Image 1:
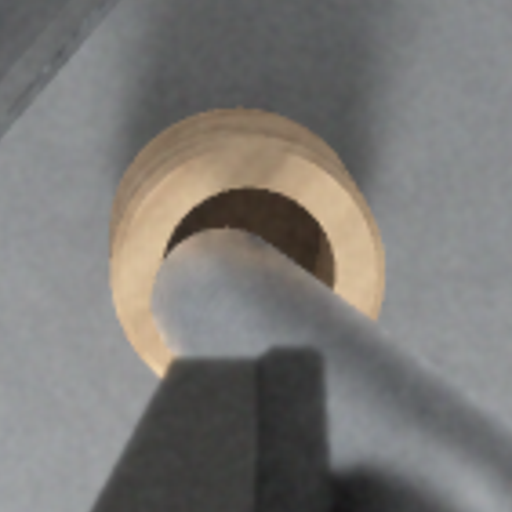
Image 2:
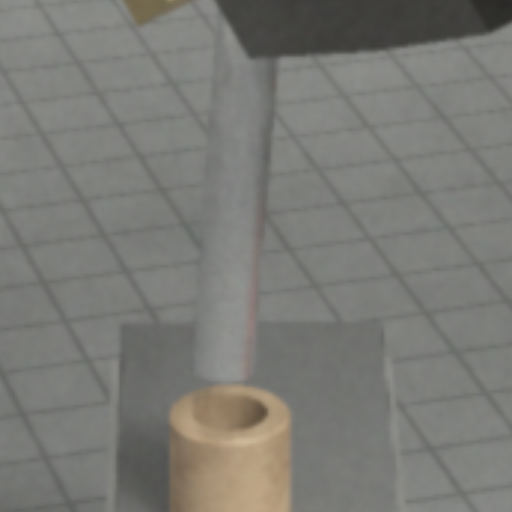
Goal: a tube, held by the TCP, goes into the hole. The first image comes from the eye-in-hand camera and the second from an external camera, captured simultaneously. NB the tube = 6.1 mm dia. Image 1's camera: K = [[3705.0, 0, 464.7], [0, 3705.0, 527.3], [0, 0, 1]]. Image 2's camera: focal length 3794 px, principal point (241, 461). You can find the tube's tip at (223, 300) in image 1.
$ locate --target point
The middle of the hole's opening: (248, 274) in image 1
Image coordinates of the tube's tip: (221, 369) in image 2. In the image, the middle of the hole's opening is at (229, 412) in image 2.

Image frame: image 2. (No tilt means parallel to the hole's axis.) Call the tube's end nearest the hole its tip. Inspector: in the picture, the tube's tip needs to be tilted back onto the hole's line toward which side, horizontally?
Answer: Right
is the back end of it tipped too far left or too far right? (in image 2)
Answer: right
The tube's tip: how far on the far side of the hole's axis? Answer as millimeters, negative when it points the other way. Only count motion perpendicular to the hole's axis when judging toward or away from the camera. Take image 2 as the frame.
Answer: -1.1
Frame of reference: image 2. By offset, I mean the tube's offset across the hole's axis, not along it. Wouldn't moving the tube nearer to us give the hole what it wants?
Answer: No
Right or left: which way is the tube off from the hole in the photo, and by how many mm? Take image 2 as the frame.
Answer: Left, 0.7 mm
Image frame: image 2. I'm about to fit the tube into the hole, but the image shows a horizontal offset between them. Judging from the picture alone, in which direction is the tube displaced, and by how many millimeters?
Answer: Left, 0.7 mm.
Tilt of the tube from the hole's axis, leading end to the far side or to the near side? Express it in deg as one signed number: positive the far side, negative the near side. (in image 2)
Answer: -5
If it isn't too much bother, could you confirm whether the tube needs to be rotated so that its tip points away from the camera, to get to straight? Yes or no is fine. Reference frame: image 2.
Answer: Yes
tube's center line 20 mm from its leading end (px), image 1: (305, 374)
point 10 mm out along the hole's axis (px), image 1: (259, 310)
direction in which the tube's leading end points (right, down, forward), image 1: [-0.21, -0.19, 0.96]
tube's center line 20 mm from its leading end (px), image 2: (237, 174)
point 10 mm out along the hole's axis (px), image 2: (229, 320)
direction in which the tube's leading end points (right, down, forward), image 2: [-0.07, 0.91, 0.42]
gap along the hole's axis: 5.3 mm
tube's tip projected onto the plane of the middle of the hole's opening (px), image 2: (222, 417)
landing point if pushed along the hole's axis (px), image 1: (218, 281)
